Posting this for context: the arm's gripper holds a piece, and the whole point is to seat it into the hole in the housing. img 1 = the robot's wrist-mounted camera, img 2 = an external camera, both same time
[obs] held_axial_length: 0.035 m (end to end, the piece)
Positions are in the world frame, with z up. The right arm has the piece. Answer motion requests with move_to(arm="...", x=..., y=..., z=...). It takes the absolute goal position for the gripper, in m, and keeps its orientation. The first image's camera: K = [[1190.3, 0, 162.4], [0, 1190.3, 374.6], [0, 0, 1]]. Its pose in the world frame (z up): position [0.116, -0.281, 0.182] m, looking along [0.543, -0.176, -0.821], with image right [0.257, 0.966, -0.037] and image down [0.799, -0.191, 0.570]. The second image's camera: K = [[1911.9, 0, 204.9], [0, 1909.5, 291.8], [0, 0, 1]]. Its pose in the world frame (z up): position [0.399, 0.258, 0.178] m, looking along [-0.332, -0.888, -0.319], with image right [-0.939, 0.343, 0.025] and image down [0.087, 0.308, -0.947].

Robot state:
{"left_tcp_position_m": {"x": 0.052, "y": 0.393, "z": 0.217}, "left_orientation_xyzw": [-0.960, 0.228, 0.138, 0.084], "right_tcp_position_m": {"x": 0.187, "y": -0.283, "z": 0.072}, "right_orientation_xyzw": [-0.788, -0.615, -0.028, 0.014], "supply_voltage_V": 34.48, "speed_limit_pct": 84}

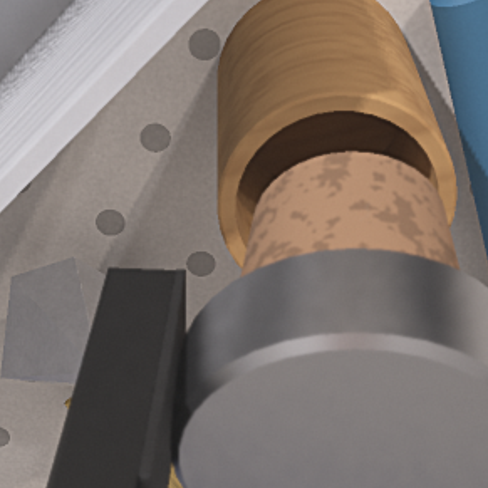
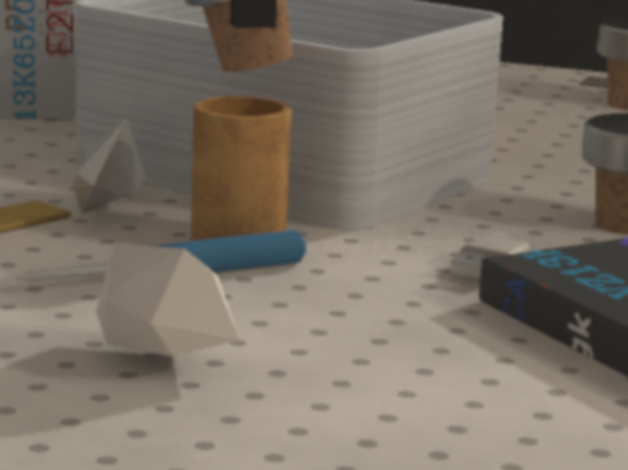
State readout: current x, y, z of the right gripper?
{"x": 0.187, "y": -0.283, "z": 0.072}
